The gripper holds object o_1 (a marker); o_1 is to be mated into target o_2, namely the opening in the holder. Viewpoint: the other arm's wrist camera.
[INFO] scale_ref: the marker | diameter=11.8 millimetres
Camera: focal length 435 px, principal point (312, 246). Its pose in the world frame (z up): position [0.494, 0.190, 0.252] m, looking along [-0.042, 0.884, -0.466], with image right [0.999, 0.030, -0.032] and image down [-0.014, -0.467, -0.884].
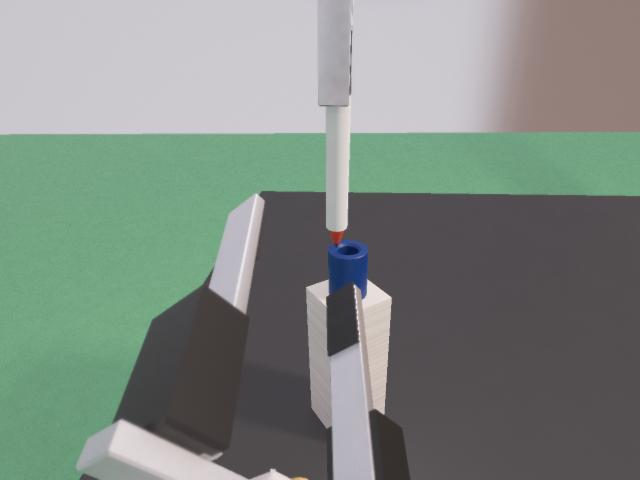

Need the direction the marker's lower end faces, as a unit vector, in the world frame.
[-0.01, 0.14, -0.99]
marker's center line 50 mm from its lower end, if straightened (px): (335, 162)
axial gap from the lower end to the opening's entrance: 0.2 mm
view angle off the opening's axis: 62°

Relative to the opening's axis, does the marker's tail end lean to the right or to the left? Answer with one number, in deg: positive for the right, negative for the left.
1
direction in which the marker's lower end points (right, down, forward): [0.02, 0.81, 0.59]
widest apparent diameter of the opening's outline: 21 px
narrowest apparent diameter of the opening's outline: 10 px
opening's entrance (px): (348, 248)

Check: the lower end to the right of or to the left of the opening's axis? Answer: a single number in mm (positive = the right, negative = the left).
-6.7

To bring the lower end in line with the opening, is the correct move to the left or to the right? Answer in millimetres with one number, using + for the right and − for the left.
6.7
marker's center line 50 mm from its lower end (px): (337, 167)

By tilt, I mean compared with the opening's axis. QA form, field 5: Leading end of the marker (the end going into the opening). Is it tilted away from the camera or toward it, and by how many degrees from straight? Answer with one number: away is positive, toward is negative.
8°

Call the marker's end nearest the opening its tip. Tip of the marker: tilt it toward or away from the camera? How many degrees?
Toward, 8°
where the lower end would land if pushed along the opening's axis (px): (336, 247)
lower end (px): (336, 247)
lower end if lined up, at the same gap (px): (348, 248)
